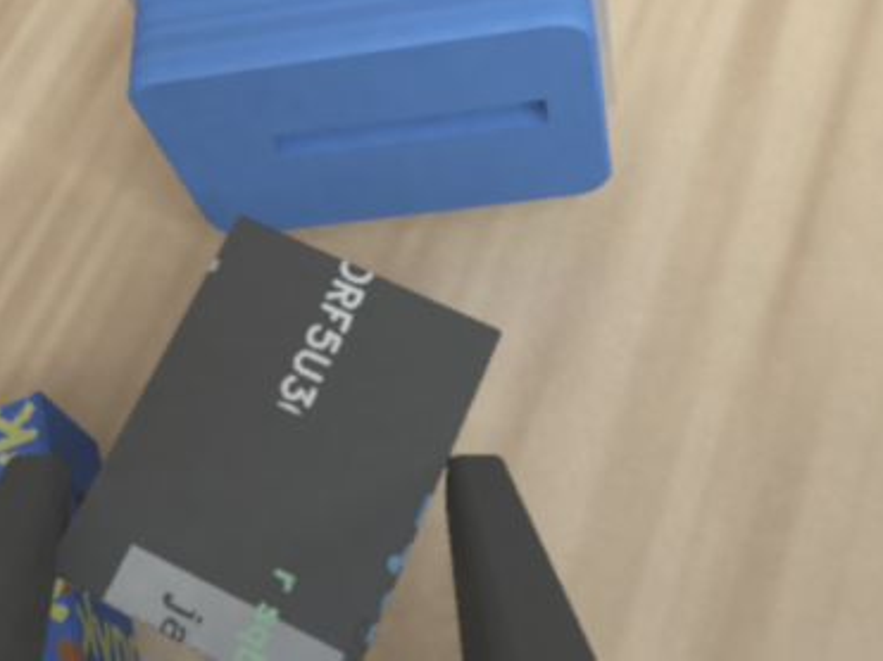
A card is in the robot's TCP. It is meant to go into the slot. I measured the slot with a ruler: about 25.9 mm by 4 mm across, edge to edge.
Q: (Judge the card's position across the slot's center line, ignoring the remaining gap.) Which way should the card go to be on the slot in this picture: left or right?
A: right
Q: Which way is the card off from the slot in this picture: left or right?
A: left
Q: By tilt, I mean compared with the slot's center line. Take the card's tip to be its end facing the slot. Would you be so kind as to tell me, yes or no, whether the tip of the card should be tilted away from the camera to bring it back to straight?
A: Yes
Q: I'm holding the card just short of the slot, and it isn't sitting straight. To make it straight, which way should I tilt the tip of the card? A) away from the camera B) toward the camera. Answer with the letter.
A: A
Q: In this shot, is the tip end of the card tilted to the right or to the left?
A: It's tilted to the right.
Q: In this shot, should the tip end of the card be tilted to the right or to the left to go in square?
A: It should be tilted to the left.
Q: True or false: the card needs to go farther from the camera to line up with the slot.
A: True
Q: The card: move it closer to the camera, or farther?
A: Farther
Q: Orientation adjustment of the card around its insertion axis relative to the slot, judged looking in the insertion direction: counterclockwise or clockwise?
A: counterclockwise
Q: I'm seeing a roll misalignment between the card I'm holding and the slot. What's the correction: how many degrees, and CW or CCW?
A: 14° CCW
